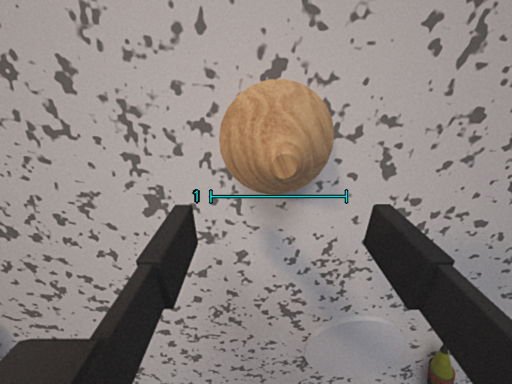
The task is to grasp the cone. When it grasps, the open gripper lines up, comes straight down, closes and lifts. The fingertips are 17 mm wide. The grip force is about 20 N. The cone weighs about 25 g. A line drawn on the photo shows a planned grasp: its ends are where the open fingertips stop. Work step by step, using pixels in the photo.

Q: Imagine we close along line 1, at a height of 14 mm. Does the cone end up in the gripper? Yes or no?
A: Open fingertips: (210, 196) and (346, 196)
Way in: clear.
The fingers overlap it by 7 mm from their tips.
They meet a corner or a slope.
That's too steep for friction to hold.
Answer: No
